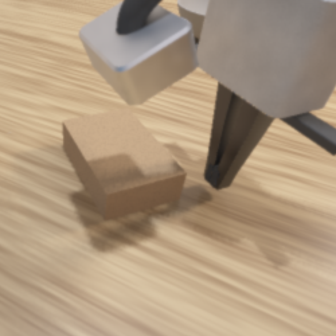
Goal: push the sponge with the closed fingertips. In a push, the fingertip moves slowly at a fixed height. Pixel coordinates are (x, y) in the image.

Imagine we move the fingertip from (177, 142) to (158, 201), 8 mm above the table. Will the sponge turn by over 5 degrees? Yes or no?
Yes
